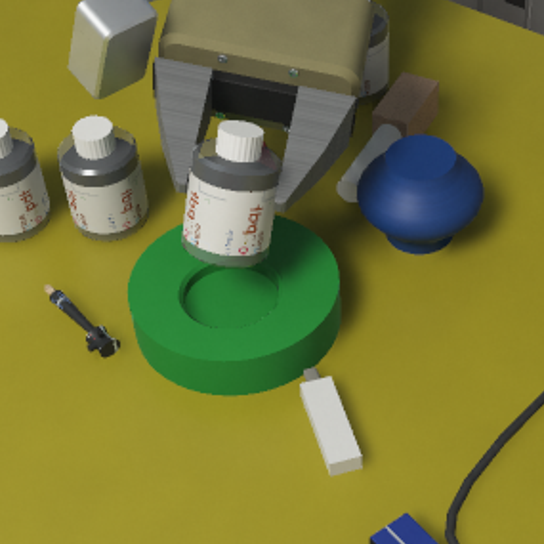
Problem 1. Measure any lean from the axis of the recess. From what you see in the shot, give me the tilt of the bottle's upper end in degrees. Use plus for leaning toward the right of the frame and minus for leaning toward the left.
14°
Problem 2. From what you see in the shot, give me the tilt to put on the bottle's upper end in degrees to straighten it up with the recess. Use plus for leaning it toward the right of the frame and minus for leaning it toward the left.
-14°
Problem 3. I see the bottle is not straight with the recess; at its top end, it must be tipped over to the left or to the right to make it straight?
It must be tipped to the left.
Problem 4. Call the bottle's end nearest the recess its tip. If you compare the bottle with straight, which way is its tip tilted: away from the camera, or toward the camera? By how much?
Toward the camera, 17 degrees
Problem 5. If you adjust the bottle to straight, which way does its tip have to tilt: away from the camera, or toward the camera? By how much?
Away from the camera, 17 degrees
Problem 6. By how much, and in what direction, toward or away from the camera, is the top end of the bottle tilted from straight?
17° away from the camera
